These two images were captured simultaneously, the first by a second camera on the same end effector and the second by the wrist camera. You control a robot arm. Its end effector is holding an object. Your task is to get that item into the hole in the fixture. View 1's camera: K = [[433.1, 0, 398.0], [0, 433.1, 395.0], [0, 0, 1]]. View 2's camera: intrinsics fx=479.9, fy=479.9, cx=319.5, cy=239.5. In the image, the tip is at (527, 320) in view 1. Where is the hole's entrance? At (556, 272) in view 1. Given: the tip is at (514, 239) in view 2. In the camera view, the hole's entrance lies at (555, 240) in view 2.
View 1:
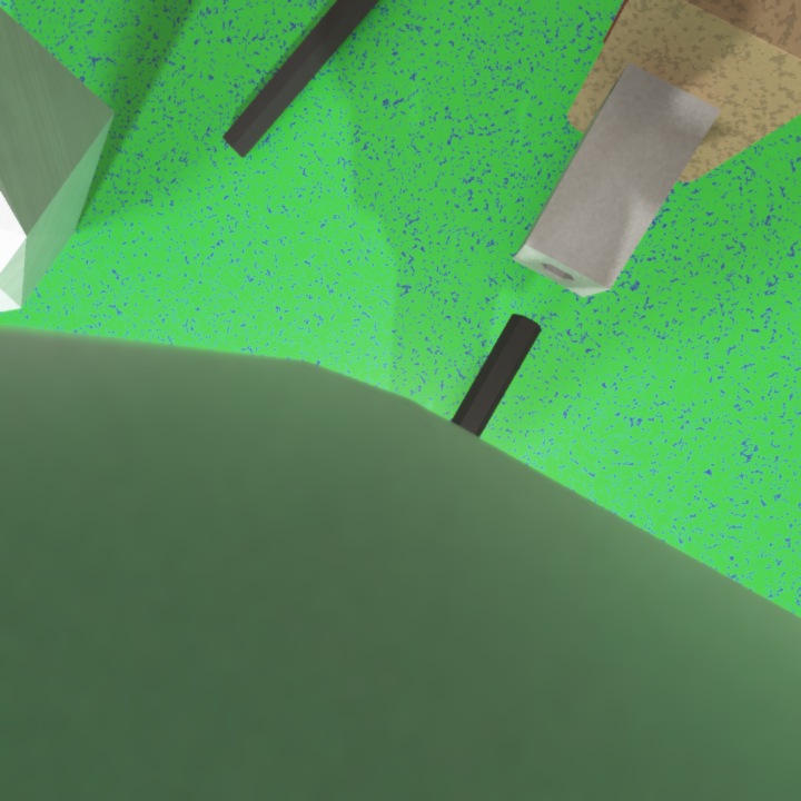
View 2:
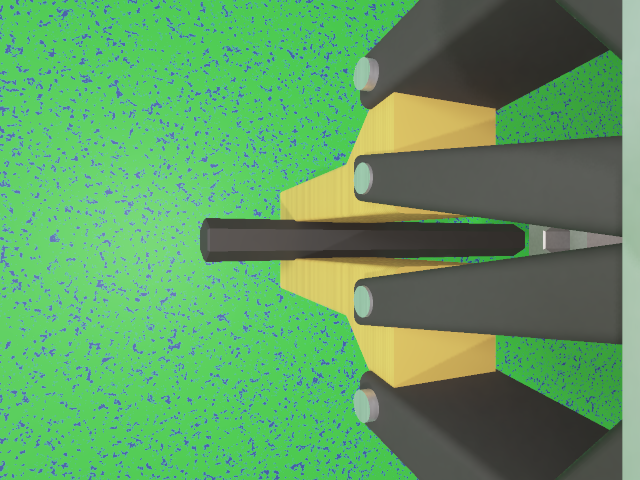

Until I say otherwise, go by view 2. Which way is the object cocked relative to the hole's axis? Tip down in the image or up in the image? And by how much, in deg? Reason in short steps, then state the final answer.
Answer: Tip at (514, 239)
50 mm back along its center line: (351, 239)
If it were straight, that would be at (341, 240)
The difference has a component of 0.3 px up in the image
At about 4.43 px/mm, that's 0.3 / 4.43 = 0.1 mm
Its tail end leans asin(0.1 / 50) = 0° that way
=> 0°

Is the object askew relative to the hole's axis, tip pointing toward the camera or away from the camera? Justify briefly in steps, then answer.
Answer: If it were straight, the object would be seen about 48° from end-on
It's seen about 42° from end-on
Its tail end leans 48 - 42 = 6° toward the camera, so its tip points away from the camera
=> away

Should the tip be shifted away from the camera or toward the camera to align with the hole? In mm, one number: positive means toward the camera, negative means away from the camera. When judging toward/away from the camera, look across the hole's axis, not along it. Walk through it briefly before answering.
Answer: View 2: tip at (514, 239), hole at (555, 240)
View 1: tip at (527, 320), hole at (556, 272)
Let g be the gap along the axis, d the offset away from view 2's camera, and s the offset downward in view 2
s ≈ 0.0 mm
In view 2 it looks 9.8 mm out along the axis: 0.69 g + 0.72 d = 9.8
In view 1 it looks 12.8 mm out along the axis: 0.98 g + 0.21 d + 0.03 s = 12.8
Solving: g = 12.8 mm, d = 1.4 mm
=> 1.4
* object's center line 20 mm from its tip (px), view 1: (487, 390)
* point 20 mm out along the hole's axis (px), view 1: (513, 346)
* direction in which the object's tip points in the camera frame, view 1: [0.48, -0.87, -0.07]
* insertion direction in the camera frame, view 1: [0.47, -0.86, -0.18]
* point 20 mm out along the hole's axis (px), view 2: (496, 240)
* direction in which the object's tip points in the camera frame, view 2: [0.90, 0.00, 0.44]
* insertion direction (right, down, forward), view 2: [0.94, 0.00, 0.34]
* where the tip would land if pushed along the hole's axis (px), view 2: (552, 239)
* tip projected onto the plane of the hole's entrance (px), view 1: (555, 273)
